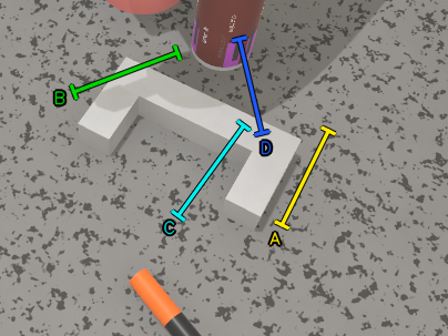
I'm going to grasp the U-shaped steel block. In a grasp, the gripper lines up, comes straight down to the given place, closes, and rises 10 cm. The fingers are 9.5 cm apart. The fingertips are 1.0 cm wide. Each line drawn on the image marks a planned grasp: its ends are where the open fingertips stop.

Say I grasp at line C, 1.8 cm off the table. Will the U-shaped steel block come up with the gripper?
No
